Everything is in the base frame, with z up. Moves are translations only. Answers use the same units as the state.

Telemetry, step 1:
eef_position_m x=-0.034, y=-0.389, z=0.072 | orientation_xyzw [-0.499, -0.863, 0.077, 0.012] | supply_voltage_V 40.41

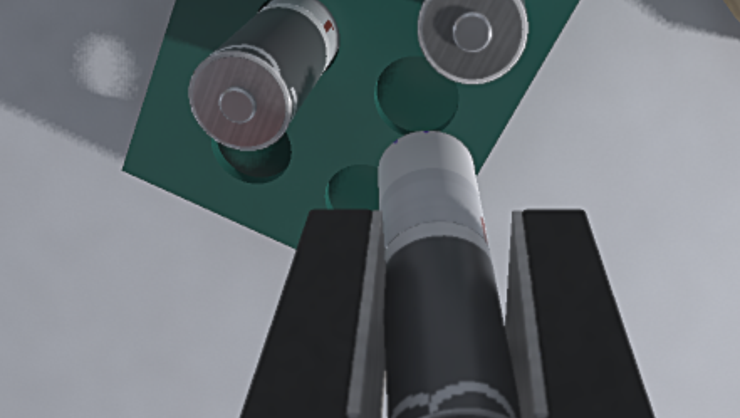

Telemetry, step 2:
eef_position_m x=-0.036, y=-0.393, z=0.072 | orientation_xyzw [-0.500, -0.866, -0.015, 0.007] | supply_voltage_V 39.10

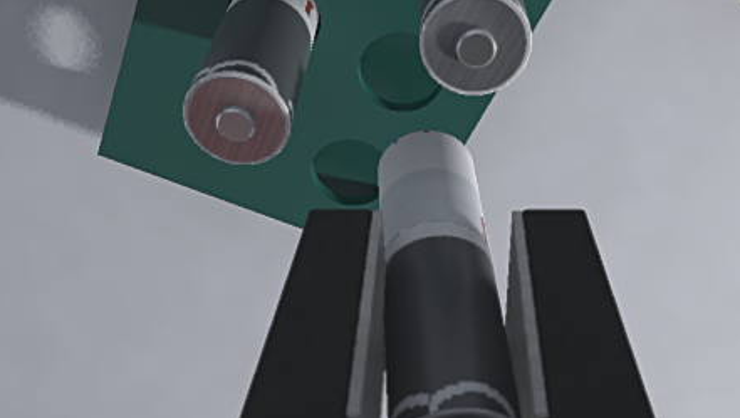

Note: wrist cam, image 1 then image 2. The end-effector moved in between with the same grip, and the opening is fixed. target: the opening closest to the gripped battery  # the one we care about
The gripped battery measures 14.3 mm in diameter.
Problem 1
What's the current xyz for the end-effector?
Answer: x=-0.036, y=-0.393, z=0.072
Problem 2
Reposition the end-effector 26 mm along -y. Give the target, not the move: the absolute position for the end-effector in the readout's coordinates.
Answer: x=-0.036, y=-0.419, z=0.072
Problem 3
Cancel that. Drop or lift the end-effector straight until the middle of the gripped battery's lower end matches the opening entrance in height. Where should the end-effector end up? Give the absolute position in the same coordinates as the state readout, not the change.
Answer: x=-0.036, y=-0.393, z=0.042
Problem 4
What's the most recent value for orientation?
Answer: [-0.500, -0.866, -0.015, 0.007]
